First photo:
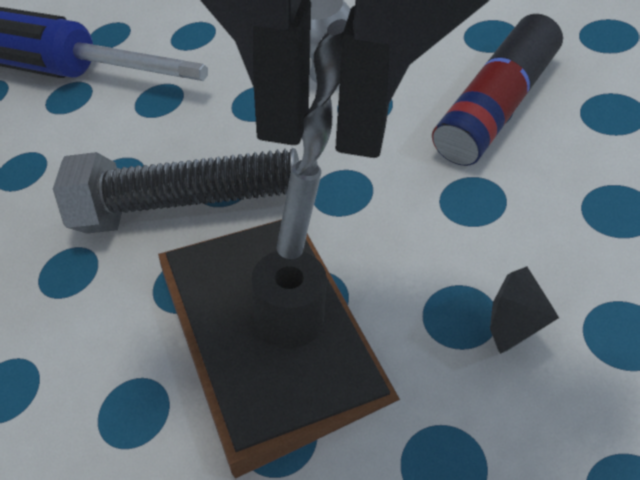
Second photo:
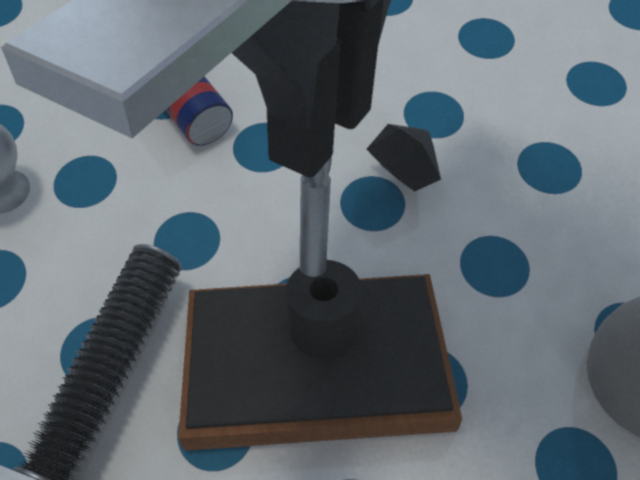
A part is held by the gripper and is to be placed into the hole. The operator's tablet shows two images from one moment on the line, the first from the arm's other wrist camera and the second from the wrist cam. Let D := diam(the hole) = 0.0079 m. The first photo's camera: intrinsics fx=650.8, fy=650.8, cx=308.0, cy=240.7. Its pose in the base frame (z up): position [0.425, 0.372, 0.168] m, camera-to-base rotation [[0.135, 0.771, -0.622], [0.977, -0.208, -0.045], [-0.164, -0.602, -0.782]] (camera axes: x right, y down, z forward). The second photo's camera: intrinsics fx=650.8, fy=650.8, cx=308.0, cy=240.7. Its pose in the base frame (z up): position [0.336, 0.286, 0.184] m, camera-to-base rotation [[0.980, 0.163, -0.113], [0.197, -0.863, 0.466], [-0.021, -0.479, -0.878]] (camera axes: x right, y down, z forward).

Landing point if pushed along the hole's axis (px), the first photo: (289, 269)
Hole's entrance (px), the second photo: (323, 289)
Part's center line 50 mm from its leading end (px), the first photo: (322, 94)
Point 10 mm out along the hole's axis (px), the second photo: (323, 266)

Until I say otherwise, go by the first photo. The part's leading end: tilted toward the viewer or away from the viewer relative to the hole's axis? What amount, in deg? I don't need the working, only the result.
Away, 1°
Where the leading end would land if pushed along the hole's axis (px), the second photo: (313, 286)
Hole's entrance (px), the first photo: (289, 277)
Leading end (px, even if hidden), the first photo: (289, 250)
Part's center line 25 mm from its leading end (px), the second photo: (315, 192)

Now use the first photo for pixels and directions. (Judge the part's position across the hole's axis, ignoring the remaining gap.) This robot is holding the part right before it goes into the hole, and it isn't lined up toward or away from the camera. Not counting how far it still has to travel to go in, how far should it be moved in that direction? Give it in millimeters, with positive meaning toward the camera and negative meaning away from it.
+3 mm

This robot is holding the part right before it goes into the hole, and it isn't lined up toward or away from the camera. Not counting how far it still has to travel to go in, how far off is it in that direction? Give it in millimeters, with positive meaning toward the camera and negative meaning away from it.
-3 mm
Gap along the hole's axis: 8 mm
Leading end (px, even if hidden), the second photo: (312, 268)

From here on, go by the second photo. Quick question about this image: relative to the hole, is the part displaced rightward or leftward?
It's displaced leftward.

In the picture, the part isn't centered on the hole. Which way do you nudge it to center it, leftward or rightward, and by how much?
Rightward, 3 mm

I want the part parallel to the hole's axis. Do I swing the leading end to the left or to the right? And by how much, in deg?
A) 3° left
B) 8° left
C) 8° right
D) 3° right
D

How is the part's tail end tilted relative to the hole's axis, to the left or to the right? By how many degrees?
Right, 3°
